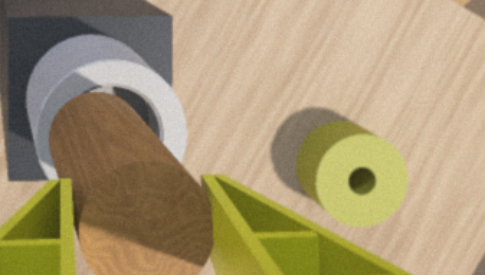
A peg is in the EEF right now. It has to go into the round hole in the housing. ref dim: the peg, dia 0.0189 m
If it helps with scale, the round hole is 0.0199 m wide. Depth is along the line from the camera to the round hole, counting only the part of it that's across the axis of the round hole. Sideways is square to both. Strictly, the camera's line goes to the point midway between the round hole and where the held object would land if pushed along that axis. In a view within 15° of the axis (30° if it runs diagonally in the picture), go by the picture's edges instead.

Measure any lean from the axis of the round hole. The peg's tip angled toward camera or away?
away
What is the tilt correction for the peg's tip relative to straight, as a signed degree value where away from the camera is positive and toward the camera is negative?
-2°
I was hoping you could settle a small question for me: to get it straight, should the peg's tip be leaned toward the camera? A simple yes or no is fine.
Yes
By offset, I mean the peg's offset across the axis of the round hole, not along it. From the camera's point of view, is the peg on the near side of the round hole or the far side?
The near side.
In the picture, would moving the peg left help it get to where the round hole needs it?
No
